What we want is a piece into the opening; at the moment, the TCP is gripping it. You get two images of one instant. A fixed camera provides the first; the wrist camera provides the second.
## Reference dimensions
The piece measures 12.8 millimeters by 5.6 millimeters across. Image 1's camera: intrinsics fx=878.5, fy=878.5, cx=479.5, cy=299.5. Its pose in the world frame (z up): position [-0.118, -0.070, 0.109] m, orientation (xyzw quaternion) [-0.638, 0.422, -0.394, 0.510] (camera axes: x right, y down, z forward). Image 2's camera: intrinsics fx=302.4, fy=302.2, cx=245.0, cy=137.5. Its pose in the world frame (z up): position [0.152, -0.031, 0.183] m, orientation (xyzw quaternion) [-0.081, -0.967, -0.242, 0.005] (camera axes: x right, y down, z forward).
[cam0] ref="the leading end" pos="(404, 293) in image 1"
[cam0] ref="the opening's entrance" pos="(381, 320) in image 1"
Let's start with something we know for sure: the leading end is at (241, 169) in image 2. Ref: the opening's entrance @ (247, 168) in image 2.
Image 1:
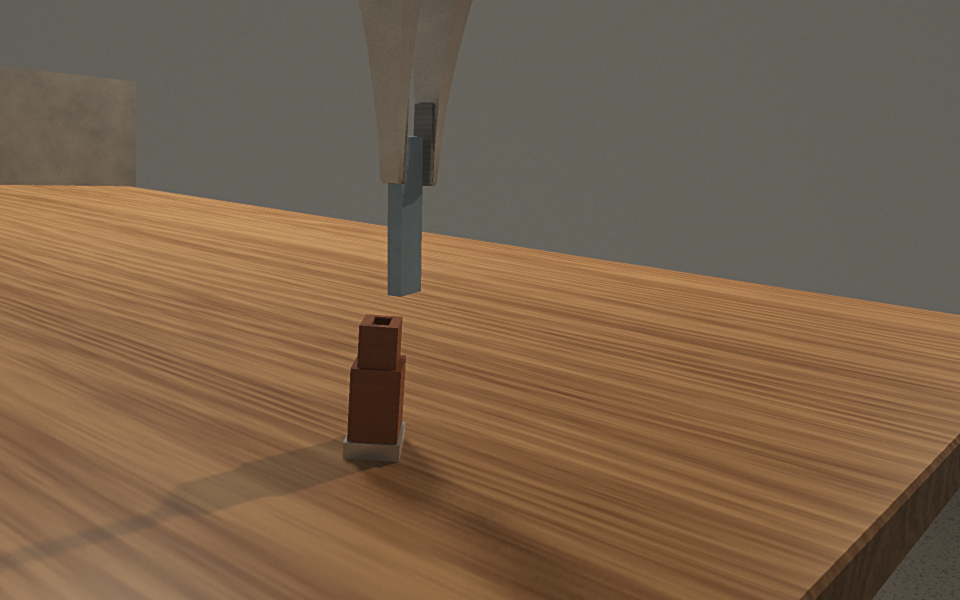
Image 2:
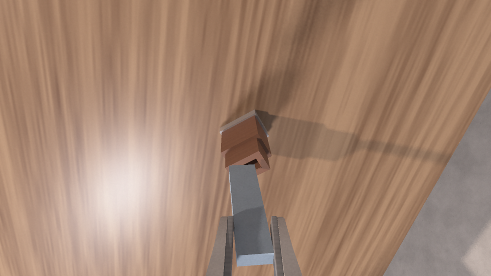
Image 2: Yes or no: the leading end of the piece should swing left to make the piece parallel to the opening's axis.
No

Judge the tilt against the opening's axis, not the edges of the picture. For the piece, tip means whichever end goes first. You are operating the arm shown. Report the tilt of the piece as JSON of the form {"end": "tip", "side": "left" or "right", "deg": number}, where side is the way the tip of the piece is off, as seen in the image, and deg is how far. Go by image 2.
{"end": "tip", "side": "left", "deg": 3}

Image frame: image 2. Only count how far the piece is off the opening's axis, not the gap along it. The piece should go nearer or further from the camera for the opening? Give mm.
Further, 6.6 mm.

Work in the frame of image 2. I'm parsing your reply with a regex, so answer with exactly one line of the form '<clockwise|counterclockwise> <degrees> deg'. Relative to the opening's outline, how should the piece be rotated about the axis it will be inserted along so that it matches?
counterclockwise 30 deg

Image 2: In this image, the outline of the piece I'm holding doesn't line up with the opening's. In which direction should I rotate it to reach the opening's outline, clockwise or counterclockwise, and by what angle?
Counterclockwise, 30°.

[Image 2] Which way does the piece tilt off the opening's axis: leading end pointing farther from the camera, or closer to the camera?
Closer

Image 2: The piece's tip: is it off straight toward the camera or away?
Toward, by 2°.
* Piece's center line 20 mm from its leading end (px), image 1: (404, 236)
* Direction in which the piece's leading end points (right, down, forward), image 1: [-0.03, 0.98, 0.20]
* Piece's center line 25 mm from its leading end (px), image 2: (246, 203)
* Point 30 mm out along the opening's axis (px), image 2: (251, 205)
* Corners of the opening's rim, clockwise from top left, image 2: (234, 169), (256, 159), (261, 167), (240, 177)
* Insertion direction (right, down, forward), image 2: [-0.05, -0.47, 0.88]
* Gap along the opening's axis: 10.4 mm
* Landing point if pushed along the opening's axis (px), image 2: (240, 158)
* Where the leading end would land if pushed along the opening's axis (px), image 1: (402, 322)
